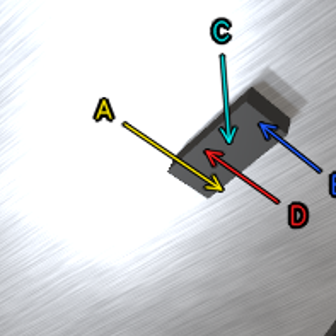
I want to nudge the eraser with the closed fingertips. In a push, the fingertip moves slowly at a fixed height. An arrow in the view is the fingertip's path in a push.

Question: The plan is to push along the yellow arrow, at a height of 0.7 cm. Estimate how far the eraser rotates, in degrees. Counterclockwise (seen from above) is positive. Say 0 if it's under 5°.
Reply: 46

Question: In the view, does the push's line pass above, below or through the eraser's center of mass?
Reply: Below it

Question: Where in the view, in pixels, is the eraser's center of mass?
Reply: (228, 145)

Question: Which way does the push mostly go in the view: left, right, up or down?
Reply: right

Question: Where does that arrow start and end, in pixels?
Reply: From (124, 124) to (221, 189)
